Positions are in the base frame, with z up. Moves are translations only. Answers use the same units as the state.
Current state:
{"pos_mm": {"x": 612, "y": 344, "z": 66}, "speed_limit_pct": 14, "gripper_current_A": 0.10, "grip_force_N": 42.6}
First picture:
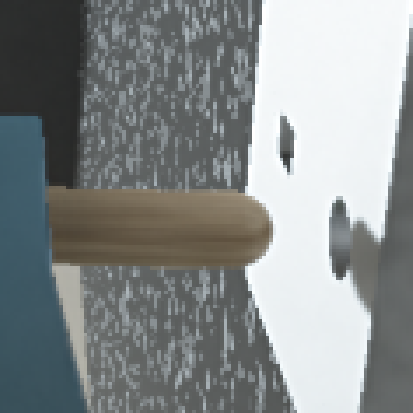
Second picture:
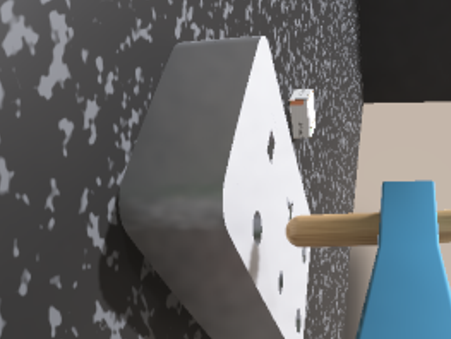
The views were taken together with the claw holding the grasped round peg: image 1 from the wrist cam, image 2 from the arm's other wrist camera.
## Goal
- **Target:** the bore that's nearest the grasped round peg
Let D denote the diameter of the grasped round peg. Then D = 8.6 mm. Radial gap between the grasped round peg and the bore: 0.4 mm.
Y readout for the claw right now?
344
